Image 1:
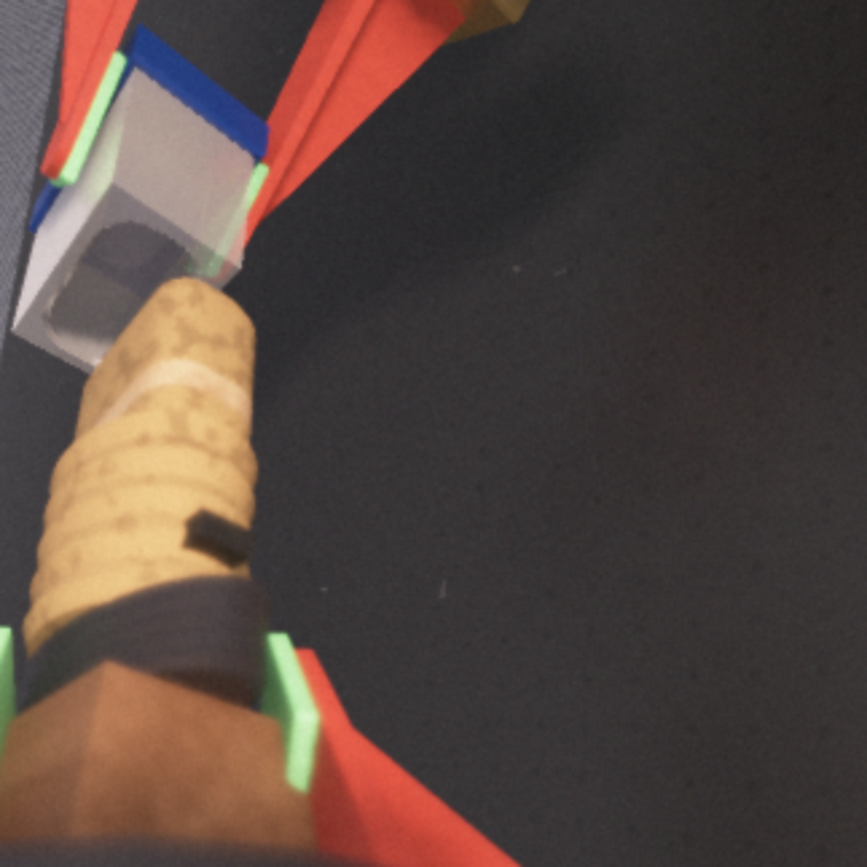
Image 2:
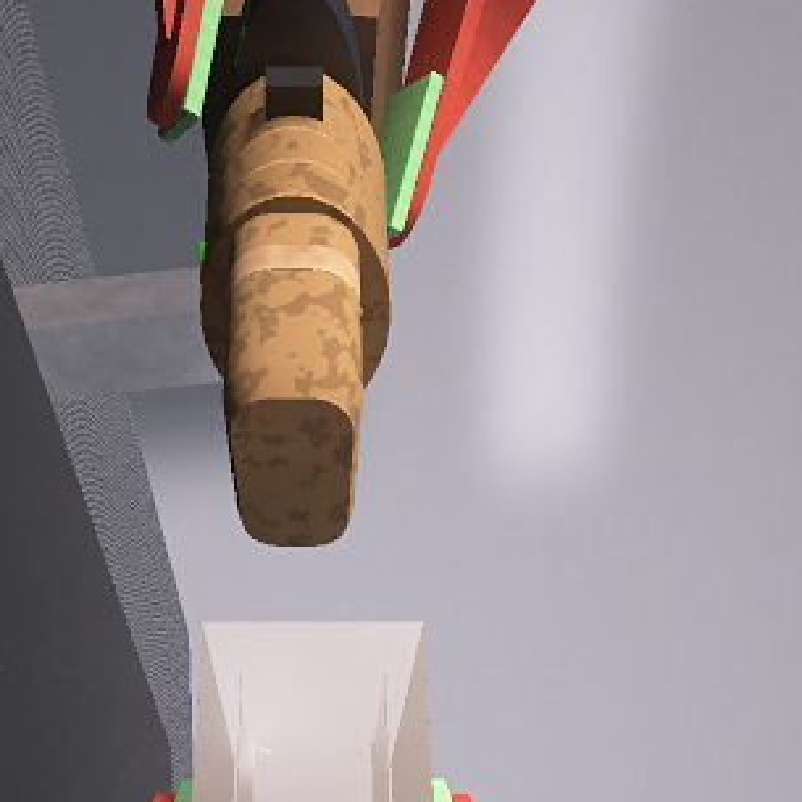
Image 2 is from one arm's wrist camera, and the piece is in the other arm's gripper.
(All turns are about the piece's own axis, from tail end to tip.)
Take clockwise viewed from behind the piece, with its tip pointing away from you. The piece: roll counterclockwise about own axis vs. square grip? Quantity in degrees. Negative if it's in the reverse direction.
-31
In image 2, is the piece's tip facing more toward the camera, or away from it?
toward
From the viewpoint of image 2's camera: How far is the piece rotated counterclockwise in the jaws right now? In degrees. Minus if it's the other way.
31
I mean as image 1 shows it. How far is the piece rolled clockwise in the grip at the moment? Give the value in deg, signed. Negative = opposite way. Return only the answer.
31
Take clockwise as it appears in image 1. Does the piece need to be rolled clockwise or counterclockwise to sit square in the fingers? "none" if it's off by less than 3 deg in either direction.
counterclockwise
